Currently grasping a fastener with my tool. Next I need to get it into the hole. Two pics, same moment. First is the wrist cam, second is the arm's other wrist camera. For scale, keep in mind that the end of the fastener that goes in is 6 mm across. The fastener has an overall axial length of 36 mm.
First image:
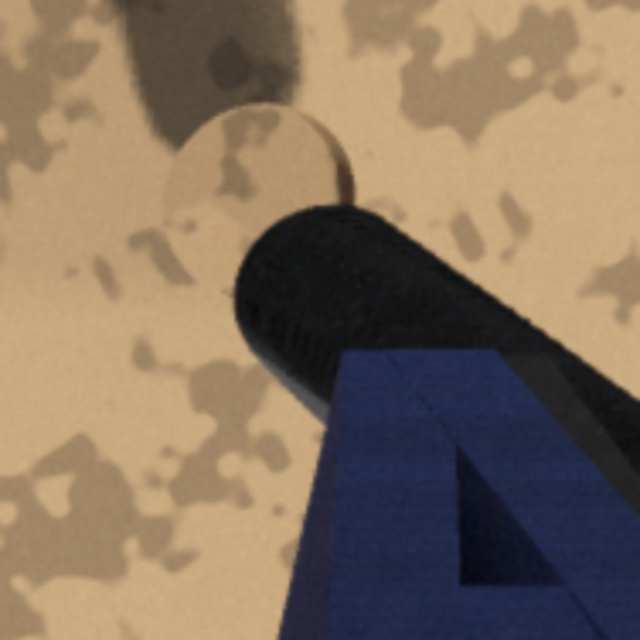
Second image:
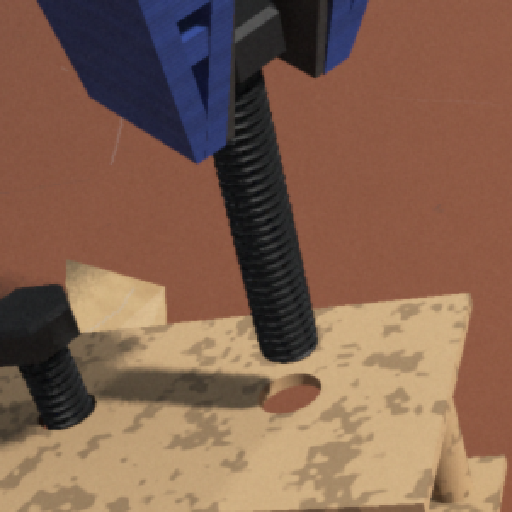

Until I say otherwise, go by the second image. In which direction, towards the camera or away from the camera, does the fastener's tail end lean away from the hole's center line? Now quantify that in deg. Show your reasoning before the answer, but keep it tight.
Tip at (289, 345)
20 mm back along its center line: (250, 175)
If it were straight, that would be at (232, 164)
The difference has a component of 13.6 px towards the camera
At about 4.76 px/mm, that's 13.6 / 4.76 = 2.9 mm
Its tail end leans asin(2.9 / 20) = 8° that way, so its tip points away from the camera
Answer: 8° towards
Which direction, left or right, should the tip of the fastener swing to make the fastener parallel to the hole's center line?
right
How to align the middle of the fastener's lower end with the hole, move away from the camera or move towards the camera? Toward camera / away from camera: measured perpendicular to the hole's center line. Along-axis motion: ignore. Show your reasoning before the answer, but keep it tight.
The second image: tip at (289, 345), hole at (289, 393)
The first image: tip at (319, 289), hole at (258, 201)
Let g be the gap along the axis, d the offset away from the second image's camera, and s the offset to the right in the second image
s ≈ 1.5 mm
In the second image it looks 4.5 mm out along the axis: 0.83 g + 0.56 d = 4.5
In the first image it looks 2.4 mm across the axis (down is positive): -0.9 d + 0.44 s = 2.4
Solving: g = 6.7 mm, d = -1.9 mm
Answer: away
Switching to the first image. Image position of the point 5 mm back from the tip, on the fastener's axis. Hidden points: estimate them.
(367, 328)
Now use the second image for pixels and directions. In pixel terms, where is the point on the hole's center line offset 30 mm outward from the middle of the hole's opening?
(204, 128)
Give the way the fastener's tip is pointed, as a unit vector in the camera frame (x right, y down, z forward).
[0.21, 0.69, 0.69]
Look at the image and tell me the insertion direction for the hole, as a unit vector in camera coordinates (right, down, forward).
[0.28, 0.76, 0.58]
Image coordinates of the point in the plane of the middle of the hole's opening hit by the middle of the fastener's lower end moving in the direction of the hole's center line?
(306, 399)
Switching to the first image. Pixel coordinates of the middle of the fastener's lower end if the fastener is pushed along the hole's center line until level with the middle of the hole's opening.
(254, 271)
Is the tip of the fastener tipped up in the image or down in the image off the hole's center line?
up
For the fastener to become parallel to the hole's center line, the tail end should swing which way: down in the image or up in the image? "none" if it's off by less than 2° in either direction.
up
